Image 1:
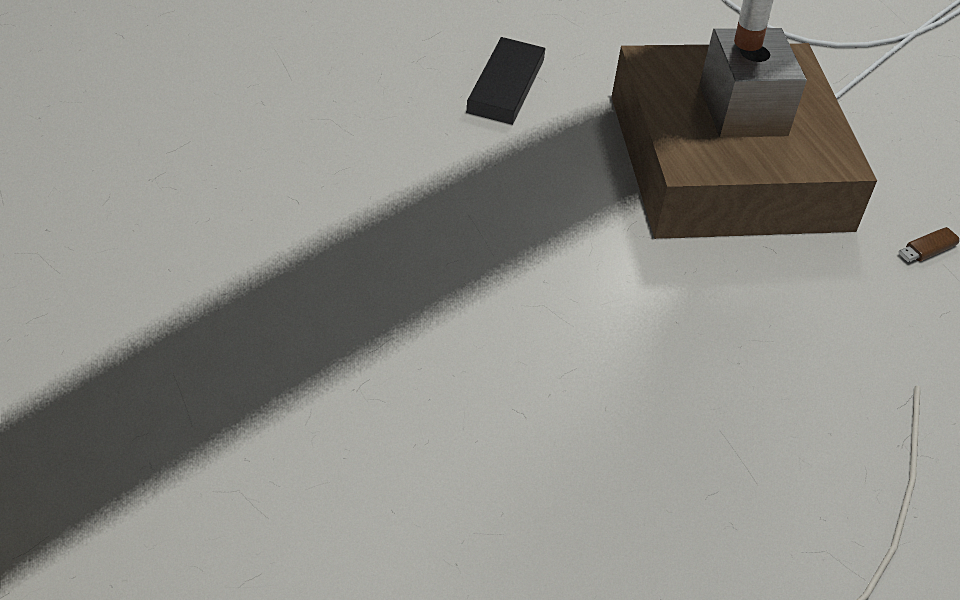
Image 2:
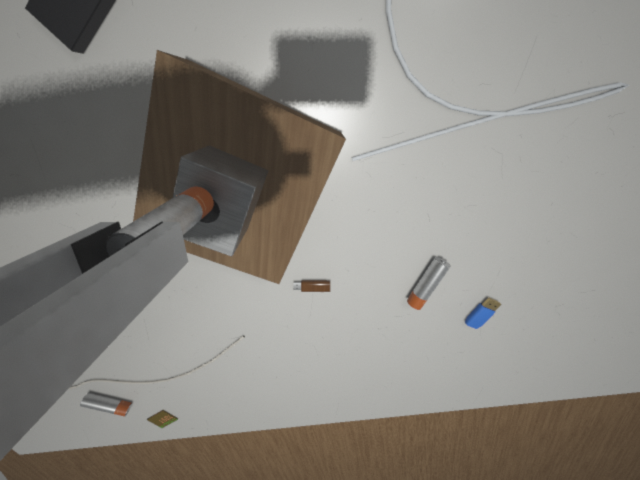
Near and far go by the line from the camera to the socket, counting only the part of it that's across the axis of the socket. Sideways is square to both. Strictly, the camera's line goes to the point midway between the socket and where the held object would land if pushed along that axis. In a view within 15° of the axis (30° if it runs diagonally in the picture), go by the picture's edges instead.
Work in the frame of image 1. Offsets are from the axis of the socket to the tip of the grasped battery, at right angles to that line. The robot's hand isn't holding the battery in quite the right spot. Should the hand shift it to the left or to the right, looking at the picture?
It should shift it to the right.

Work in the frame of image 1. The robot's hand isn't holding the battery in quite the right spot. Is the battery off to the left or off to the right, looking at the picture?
It's off to the left.

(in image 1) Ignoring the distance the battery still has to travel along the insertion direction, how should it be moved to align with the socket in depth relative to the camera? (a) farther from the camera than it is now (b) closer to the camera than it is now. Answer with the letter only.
b

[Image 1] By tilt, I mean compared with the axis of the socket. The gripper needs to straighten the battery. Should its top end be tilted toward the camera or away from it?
away

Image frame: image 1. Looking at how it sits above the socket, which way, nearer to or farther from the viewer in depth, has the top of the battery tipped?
Toward the viewer

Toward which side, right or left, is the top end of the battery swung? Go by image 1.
left
